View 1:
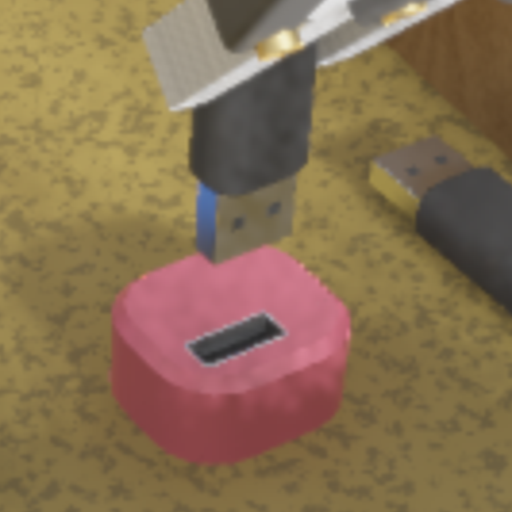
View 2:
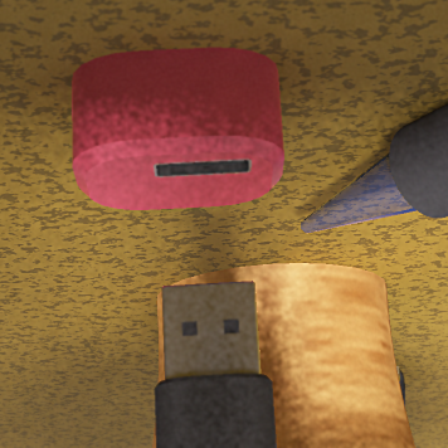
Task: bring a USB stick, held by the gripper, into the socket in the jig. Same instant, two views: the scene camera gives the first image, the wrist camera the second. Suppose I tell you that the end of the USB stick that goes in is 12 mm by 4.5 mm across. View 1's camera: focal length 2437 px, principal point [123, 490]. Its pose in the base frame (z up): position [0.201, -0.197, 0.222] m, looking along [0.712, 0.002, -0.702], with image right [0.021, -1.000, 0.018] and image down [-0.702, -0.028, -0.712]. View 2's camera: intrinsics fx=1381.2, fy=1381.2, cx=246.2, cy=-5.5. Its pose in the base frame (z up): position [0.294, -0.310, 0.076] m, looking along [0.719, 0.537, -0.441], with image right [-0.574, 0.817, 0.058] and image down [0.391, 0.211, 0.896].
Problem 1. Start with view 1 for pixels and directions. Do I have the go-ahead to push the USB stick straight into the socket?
Yes. It's lined up and straight, so slide it straight in.
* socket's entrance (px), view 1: [236, 339]
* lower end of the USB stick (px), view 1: [243, 242]
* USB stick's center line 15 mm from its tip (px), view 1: [249, 145]
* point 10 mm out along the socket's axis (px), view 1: [240, 280]
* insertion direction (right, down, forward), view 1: [-0.02, 0.71, 0.70]
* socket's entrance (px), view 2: [202, 167]
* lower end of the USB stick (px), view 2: [208, 287]
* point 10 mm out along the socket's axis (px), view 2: [206, 240]
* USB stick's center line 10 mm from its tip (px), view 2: [212, 365]
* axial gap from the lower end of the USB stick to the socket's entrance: 16.3 mm
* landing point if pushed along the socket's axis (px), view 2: [202, 167]
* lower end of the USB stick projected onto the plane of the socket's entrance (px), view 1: [236, 340]
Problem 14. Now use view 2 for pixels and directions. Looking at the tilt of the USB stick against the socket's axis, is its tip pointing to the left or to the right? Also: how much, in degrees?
0°
